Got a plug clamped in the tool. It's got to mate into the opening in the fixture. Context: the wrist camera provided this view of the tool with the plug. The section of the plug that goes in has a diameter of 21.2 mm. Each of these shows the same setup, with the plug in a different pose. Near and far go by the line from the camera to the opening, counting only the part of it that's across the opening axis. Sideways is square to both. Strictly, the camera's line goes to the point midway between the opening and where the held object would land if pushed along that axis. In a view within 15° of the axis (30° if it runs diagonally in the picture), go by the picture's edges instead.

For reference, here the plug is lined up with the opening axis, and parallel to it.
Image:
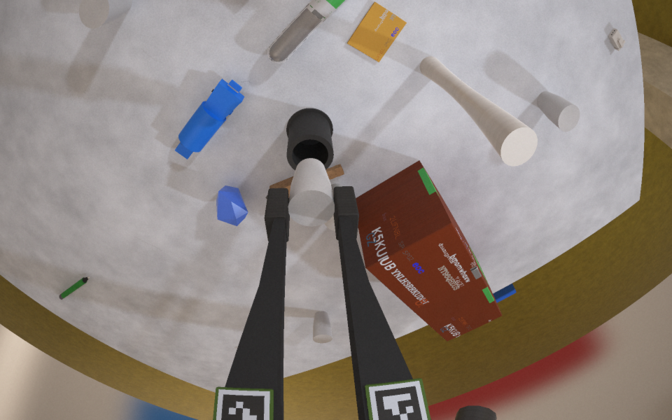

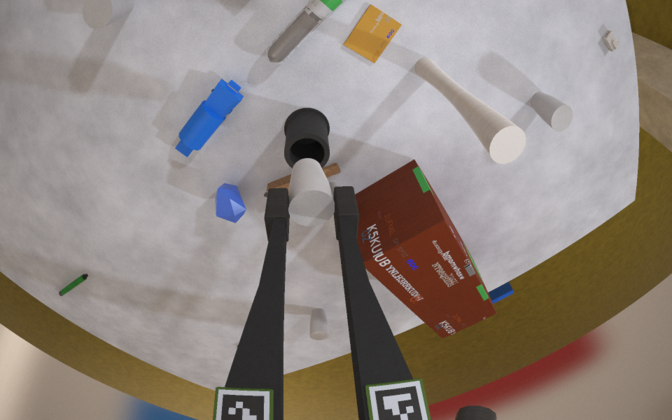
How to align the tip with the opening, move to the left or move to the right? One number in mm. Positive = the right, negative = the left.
0.1

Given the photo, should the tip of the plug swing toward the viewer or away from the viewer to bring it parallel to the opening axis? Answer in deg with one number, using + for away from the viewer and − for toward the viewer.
0.3

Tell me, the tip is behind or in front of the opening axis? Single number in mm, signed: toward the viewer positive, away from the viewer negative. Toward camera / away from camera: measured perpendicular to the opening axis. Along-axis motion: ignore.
2.0

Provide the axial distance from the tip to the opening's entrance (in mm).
22.3 mm

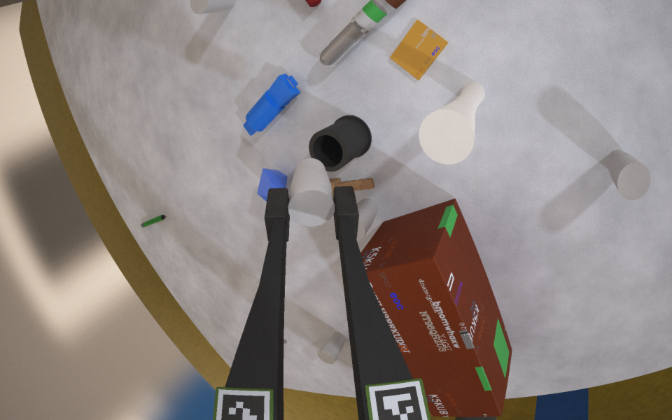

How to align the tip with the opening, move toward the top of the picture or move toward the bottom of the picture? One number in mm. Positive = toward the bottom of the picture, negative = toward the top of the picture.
-4.2

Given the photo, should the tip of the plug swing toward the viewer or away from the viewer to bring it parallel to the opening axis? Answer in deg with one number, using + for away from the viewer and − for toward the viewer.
-20.3

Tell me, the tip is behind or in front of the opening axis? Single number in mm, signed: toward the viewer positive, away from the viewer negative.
5.1

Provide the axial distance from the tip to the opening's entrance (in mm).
31.6 mm

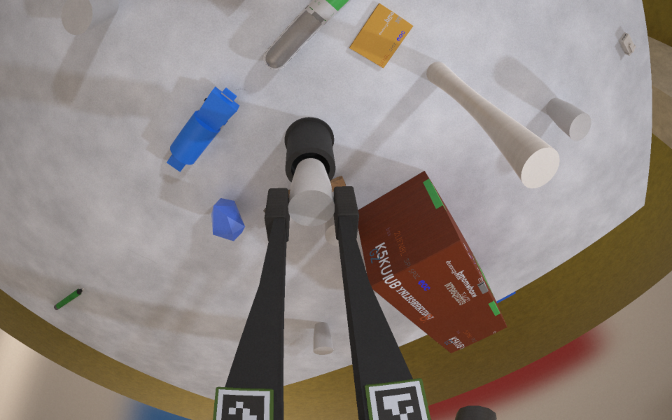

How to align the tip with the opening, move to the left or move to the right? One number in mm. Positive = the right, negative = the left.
0.0

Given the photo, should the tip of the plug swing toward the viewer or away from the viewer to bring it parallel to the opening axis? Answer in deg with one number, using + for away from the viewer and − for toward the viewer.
-0.1

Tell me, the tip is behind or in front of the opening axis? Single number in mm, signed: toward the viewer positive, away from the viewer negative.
0.0

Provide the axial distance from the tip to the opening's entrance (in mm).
1.2 mm

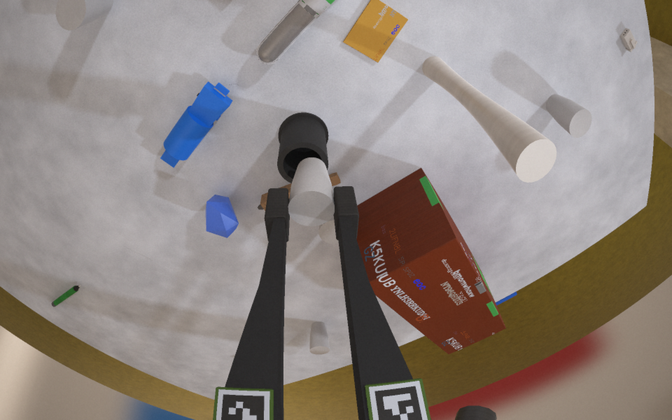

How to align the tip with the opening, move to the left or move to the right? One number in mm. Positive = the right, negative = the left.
-4.9

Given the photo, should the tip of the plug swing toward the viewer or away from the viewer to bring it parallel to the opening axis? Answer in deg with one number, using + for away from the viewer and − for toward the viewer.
1.6

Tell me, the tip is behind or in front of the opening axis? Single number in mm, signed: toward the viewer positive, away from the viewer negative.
-3.0

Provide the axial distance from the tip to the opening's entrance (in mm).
0.4 mm

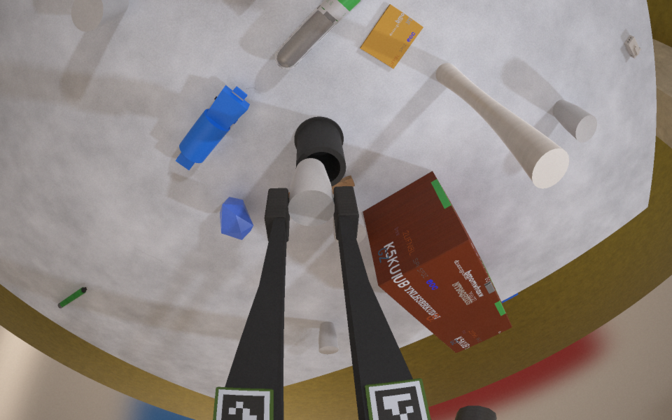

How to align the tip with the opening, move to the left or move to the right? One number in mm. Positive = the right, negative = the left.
6.0

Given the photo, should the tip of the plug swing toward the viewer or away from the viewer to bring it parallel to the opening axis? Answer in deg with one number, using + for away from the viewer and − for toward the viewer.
0.0

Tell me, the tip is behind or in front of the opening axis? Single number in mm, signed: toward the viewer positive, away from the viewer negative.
0.2

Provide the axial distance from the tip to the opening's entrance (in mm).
1.9 mm

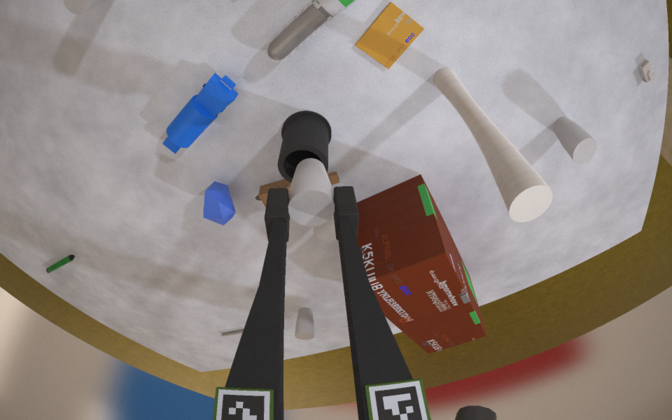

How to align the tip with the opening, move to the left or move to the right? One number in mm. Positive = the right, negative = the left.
-4.4

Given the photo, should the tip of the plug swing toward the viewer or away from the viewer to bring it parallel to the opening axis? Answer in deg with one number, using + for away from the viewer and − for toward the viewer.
-4.7

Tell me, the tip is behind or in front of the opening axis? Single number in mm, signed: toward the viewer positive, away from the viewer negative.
-1.9

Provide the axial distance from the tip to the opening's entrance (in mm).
0.9 mm

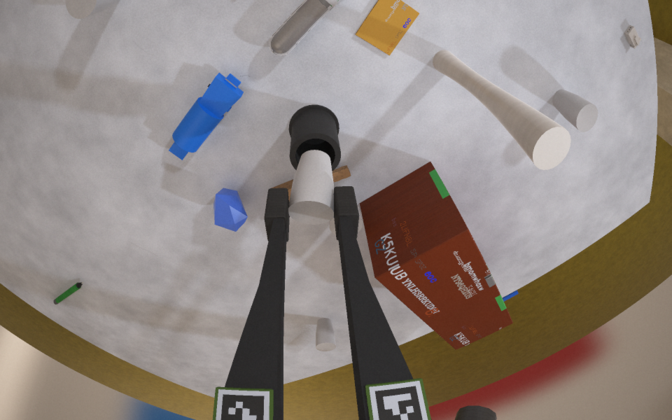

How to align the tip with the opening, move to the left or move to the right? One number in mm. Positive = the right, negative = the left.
0.0

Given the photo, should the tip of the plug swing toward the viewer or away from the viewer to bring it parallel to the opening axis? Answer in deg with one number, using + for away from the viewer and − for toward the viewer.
18.9

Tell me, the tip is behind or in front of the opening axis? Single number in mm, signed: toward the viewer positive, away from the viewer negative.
0.0

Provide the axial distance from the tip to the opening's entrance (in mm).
4.1 mm
